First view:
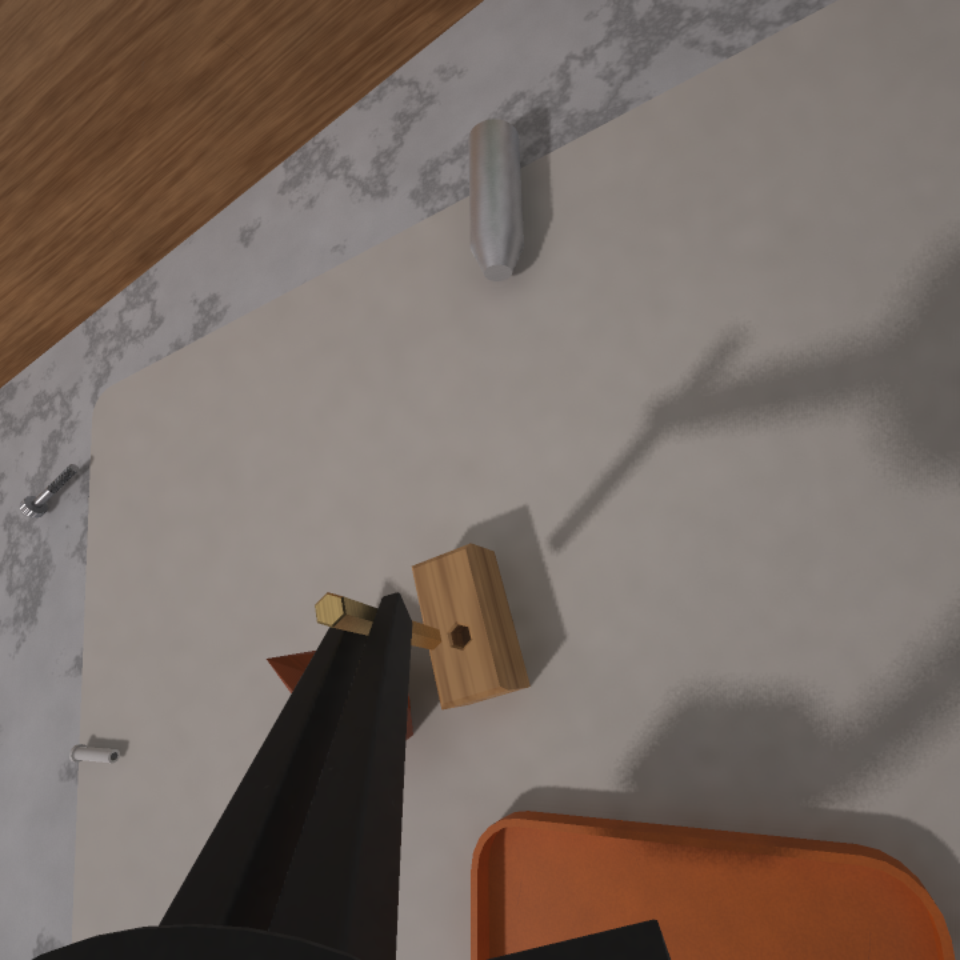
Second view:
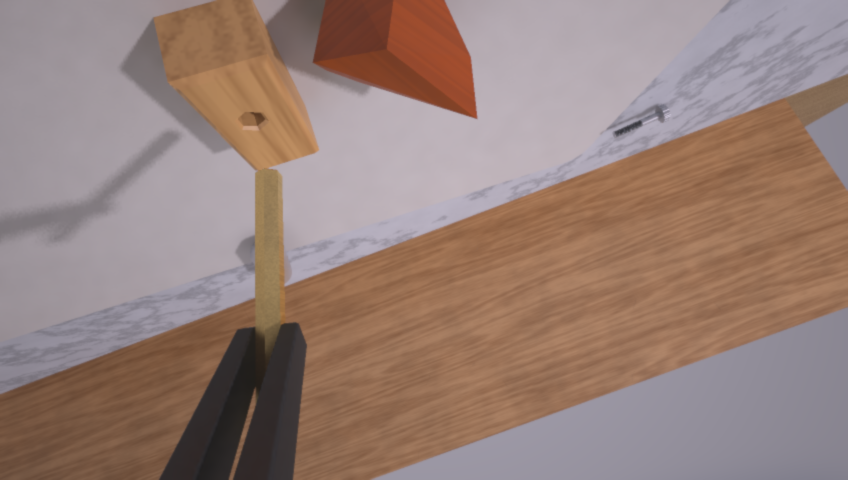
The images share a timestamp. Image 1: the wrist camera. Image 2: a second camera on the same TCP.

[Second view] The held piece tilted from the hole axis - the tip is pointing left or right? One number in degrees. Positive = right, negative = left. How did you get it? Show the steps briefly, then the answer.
Tip at [268, 172]
50 mm back along its center line: [270, 335]
If it were straight, that would be at [311, 326]
The difference has a component of 42.4 px left
At about 3.8 px/mm, that's 42.4 / 3.8 = 11.2 mm
Its back end leans asin(11.2 / 50) = 13° that way, so its tip points right
Answer: 13

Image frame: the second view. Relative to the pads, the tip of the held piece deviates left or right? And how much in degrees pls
0°

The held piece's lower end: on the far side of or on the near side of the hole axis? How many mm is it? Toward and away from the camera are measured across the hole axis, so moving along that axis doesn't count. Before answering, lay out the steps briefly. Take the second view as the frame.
The second view: tip at [268, 172], hole at [252, 121]
The first view: tip at [431, 638], hole at [459, 635]
Let g be the gap along the axis, d the offset away from the second view's camera, and s the offset to the right in the second view
s ≈ 0.6 mm
In the second view it looks 15.7 mm out along the axis: 0.81 g + 0.59 d = 15.7
In the first view it looks 1.3 mm across the axis (down is positive): -1.0 d + 0.07 s = 1.3
Solving: g = 20.3 mm, d = -1.3 mm
Answer: 1.3 mm to the near side
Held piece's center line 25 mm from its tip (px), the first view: [407, 631]
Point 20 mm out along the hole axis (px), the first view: [433, 634]
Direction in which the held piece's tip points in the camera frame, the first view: [0.20, 0.33, 0.92]
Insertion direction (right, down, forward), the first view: [0.41, 0.25, 0.88]
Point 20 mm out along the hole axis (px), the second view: [267, 174]
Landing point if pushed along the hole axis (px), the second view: [253, 118]
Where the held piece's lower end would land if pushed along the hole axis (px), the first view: [458, 639]
